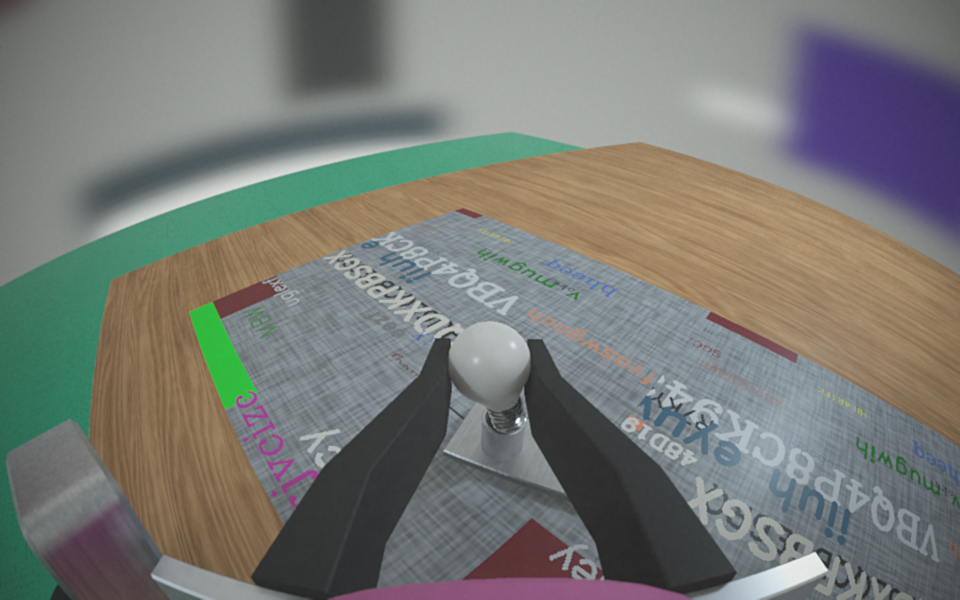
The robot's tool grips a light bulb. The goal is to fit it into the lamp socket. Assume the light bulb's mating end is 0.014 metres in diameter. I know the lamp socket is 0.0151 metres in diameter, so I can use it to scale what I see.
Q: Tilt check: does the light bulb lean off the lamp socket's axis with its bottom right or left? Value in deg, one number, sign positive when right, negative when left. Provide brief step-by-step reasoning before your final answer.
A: Bottom at (509, 419)
30 mm back along its center line: (490, 365)
If it were straight, that would be at (515, 363)
The difference has a component of 24.7 px left
At about 2.89 px/mm, that's 24.7 / 2.89 = 8.5 mm
Its back end leans asin(8.5 / 30) = 16° that way, so its bottom points right
Answer: 16
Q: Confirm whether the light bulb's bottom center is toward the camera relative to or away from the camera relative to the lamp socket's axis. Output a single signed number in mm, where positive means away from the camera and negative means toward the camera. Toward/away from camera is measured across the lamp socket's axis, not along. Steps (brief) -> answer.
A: Bottom at (509, 419), lamp socket at (503, 417)
Gap along the axis ≈ 2.0 mm
Pushed straight in, it lands at (509, 423)
Its miss has a component of 5.2 px toward the camera
Scale that way ≈ 1.89 px/mm
Offset = 5.2 / 1.89 = 2.8 mm
Answer: -2.8
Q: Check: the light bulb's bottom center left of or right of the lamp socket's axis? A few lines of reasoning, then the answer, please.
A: Bottom at (509, 419), lamp socket at (503, 417)
Gap along the axis ≈ 2.0 mm
Pushed straight in, it lands at (509, 423)
Its miss has a component of 6.2 px right
Scale that way ≈ 2.5 px/mm
Offset = 6.2 / 2.5 = 2.5 mm
Answer: Right
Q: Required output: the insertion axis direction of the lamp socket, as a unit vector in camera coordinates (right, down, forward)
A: [-0.01, 0.84, 0.54]
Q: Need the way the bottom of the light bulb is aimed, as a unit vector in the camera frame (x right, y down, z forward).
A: [0.28, 0.82, 0.51]
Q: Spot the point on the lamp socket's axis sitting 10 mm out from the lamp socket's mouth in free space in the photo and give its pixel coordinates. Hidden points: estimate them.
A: (505, 400)
